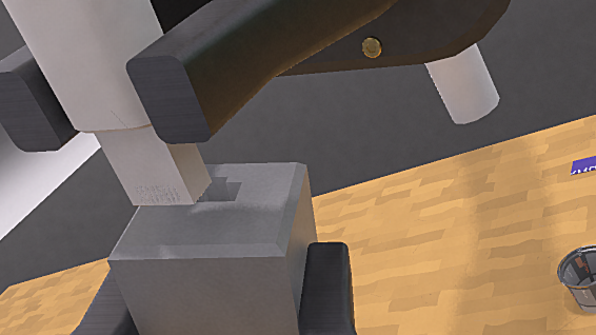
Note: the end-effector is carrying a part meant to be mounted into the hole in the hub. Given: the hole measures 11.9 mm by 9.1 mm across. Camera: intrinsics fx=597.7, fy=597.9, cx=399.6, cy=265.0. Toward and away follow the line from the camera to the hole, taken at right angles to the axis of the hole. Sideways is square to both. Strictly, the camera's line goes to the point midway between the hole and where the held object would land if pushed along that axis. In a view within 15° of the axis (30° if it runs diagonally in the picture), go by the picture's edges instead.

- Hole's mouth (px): (208, 192)
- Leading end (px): (173, 194)
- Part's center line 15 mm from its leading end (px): (133, 112)
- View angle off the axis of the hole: 60°
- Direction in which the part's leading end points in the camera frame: [0.17, 0.76, 0.63]
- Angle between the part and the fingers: 90°
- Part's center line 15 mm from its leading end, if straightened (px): (147, 111)
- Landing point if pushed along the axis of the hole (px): (187, 236)
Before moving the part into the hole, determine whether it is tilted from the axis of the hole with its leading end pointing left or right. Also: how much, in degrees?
8° right
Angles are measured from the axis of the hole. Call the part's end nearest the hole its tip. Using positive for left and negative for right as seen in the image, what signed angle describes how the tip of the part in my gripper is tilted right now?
-8°
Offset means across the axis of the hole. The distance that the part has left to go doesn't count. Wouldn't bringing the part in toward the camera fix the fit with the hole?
No
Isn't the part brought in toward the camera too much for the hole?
Yes
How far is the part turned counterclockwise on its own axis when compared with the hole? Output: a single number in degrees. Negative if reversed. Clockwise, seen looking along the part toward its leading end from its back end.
-12
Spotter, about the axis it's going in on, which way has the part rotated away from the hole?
Clockwise
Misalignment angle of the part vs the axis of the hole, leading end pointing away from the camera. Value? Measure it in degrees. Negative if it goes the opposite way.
-3
